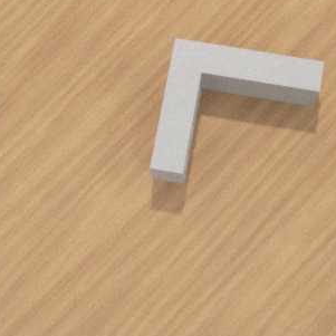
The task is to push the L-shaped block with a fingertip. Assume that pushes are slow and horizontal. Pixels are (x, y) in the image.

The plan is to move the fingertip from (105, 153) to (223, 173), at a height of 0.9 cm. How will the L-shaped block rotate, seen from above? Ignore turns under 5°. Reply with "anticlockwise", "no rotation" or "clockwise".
anticlockwise
